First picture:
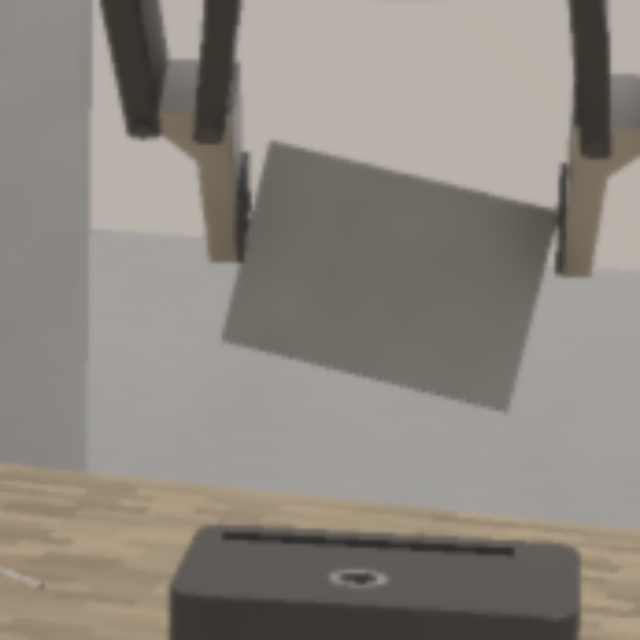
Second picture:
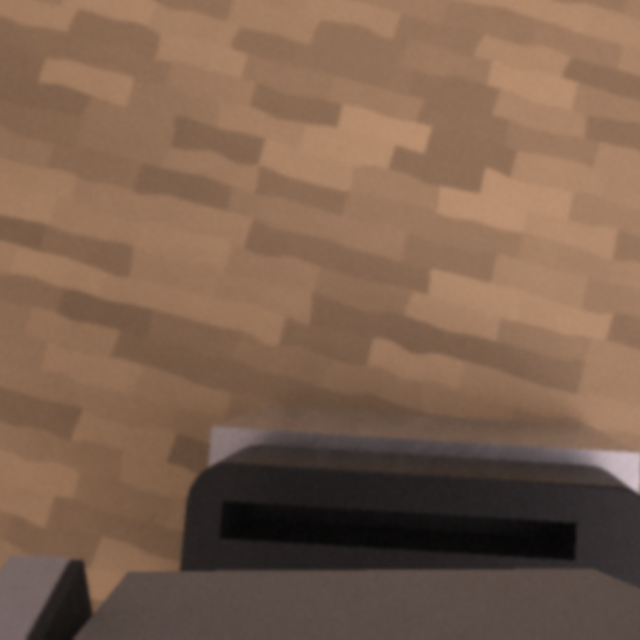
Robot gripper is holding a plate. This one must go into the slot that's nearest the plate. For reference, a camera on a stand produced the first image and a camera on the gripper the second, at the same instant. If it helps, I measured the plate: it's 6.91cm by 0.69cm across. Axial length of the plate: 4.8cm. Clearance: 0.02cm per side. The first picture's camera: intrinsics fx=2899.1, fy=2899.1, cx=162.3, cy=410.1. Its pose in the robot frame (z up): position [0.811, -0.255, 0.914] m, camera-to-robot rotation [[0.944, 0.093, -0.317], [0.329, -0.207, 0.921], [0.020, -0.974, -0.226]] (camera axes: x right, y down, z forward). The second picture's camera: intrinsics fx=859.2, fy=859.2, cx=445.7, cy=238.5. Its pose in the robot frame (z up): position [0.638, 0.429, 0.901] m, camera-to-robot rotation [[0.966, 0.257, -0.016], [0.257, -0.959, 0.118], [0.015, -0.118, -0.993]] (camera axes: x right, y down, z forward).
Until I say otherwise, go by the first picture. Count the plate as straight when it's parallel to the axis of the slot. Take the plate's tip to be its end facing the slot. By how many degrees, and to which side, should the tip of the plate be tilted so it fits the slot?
12° to the right

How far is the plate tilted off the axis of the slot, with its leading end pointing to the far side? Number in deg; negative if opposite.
-5

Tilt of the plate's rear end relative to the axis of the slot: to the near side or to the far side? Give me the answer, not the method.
Far side

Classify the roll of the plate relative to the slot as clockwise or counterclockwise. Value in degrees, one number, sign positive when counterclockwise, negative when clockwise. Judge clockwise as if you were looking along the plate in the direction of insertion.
1
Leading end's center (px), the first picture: (364, 375)
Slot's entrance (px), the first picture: (367, 543)
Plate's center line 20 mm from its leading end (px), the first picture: (384, 292)
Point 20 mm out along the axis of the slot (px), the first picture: (370, 462)
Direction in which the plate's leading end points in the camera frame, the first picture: [-0.23, 0.96, 0.15]
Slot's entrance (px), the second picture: (398, 530)
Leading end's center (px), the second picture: (372, 594)
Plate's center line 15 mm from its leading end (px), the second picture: (388, 616)
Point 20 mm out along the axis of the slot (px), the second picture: (394, 556)
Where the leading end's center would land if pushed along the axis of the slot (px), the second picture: (387, 532)
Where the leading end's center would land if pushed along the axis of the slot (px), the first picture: (358, 543)

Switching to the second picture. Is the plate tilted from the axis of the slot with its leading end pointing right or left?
Left
